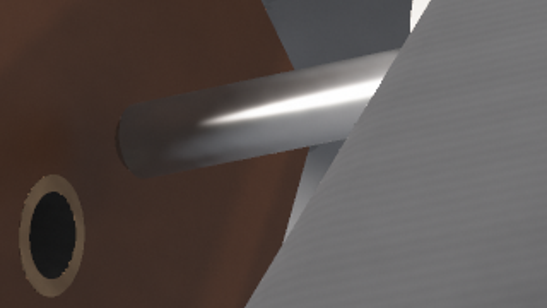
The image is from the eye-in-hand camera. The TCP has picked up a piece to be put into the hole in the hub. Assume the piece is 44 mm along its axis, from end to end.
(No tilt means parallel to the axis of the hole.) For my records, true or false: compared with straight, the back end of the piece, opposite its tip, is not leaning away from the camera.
True

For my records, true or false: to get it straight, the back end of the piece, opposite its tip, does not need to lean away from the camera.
False

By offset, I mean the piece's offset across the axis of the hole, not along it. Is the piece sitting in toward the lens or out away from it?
out

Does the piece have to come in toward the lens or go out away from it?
in

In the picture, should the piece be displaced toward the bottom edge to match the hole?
Yes

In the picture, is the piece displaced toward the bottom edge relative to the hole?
No

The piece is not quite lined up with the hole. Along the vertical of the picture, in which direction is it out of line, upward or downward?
Upward

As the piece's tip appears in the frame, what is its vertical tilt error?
Tip tilted down

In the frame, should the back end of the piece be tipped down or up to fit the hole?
down

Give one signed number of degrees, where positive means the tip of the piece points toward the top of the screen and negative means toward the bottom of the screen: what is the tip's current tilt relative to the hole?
-6
